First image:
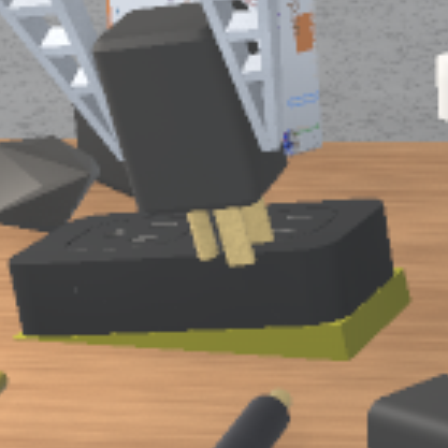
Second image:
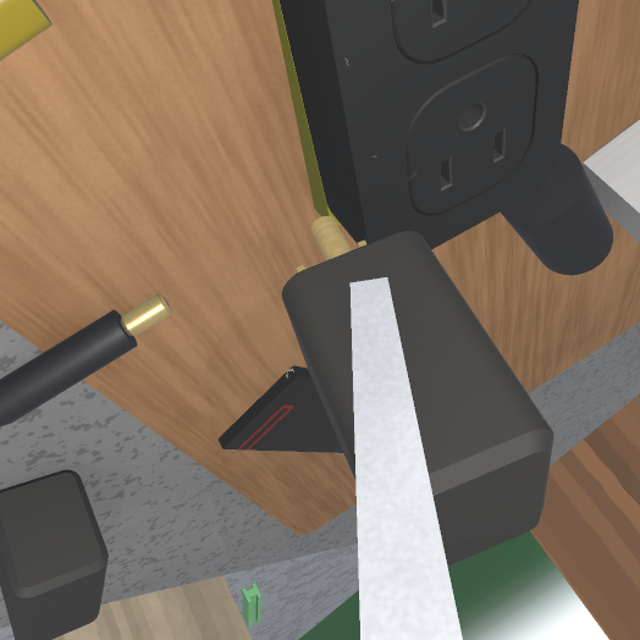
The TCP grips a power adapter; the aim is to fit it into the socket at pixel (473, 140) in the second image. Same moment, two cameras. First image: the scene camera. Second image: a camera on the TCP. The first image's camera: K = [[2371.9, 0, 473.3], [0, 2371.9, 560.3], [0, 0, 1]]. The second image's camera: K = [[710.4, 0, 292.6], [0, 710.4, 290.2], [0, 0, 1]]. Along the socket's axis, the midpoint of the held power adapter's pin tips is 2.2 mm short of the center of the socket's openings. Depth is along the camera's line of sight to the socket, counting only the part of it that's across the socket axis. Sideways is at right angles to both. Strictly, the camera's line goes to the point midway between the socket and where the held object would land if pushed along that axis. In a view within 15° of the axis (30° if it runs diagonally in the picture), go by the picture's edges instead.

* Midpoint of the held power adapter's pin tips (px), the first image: (232, 255)
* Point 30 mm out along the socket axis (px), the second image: (581, 234)
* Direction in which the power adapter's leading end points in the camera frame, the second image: [-0.31, -0.69, 0.65]
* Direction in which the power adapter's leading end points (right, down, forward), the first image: [0.20, 0.85, 0.48]
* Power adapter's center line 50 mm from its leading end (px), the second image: (448, 473)
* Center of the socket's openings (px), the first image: (269, 225)
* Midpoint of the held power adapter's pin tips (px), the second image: (327, 245)
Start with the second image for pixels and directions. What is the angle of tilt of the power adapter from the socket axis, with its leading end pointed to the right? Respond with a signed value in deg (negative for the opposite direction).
7
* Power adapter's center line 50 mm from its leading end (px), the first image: (176, 51)
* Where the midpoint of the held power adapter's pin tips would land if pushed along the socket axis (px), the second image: (322, 238)
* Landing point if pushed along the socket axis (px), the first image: (233, 263)
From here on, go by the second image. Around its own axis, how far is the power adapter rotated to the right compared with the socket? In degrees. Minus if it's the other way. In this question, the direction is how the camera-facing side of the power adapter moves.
0
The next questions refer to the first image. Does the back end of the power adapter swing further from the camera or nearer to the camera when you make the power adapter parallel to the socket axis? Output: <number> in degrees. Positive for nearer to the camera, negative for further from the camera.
-7
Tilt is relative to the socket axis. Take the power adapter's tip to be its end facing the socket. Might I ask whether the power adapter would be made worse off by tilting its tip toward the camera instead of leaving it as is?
No
